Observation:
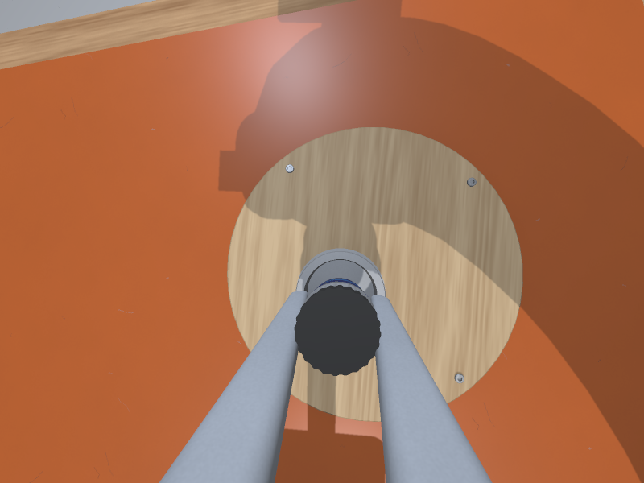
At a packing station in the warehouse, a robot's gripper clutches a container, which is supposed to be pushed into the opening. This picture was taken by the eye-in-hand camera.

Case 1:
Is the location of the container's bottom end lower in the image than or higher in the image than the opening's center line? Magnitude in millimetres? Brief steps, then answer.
Leading end at [339, 305], opening at [340, 296]
Gap along the axis ≈ 2.1 mm
Pushed straight in, it lands at [339, 304]
Its miss has a component of 8.6 px down in the image
Scale that way ≈ 2.38 px/mm
Offset = 8.6 / 2.38 = 3.6 mm
Answer: 3.6 mm lower
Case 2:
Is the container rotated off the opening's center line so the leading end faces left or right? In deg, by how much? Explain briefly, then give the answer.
Leading end at [339, 305]
50 mm back along its center line: [337, 328]
If it were straight, that would be at [337, 328]
The difference has a component of 0.1 px left
At about 3.78 px/mm, that's 0.1 / 3.78 = 0.0 mm
Its rear end leans asin(0.0 / 50) = 0° that way
Answer: 0°
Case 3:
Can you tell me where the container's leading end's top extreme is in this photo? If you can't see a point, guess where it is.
[338, 282]
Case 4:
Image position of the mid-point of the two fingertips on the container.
[339, 298]
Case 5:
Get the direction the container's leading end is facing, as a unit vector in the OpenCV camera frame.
[0.06, 0.07, 1.00]
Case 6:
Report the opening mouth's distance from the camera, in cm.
14.0 cm
